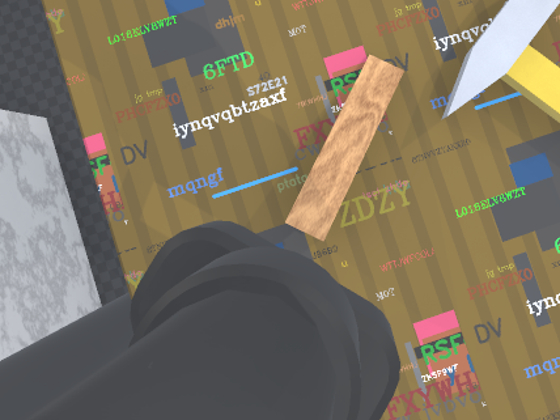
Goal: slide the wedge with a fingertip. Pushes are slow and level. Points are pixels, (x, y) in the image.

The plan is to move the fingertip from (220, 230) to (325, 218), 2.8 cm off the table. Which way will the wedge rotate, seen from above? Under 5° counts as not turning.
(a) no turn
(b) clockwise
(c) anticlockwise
c

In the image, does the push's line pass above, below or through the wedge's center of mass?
Below it

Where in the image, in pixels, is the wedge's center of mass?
(336, 167)

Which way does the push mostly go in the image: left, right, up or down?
right
